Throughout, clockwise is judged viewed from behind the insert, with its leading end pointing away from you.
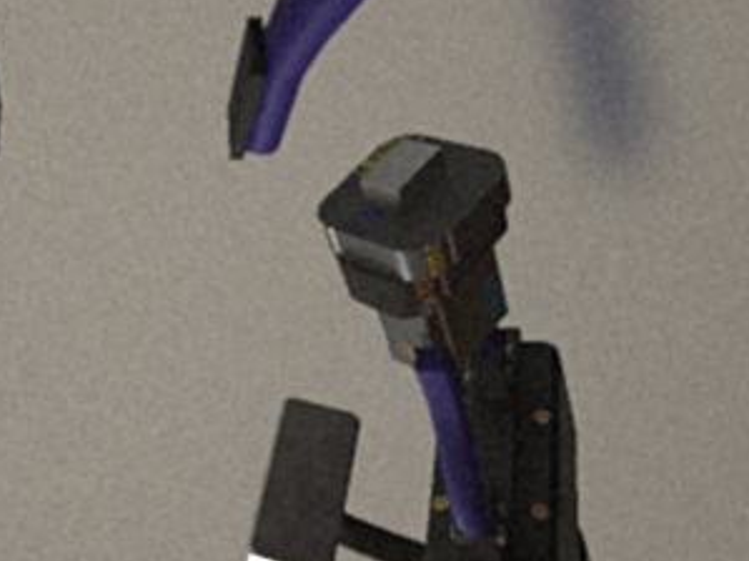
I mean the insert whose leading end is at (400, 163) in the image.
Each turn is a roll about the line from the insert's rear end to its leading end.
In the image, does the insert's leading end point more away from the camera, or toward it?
toward
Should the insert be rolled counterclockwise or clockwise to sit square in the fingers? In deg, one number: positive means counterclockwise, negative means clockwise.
-30
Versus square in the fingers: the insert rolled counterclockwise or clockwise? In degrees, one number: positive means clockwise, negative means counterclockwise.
-30
